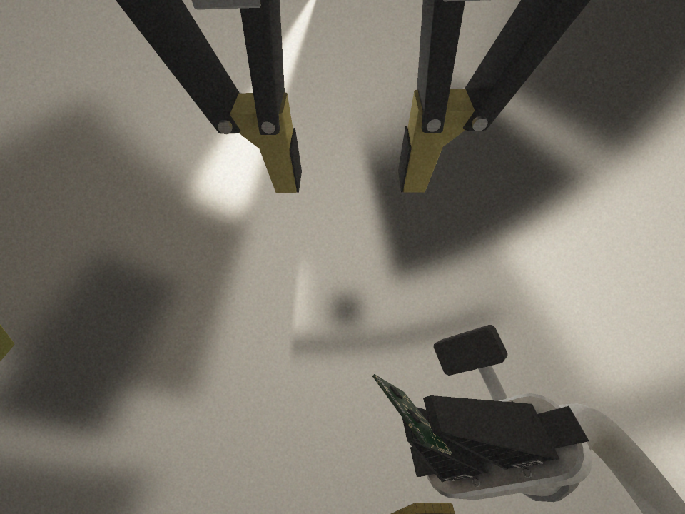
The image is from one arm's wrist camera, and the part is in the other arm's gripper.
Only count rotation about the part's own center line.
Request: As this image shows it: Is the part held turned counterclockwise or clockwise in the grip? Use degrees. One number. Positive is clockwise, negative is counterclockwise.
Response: -27

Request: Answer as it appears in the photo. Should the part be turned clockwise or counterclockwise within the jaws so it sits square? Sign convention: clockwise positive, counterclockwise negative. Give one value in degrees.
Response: 27

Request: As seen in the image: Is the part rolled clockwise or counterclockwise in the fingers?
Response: Counterclockwise
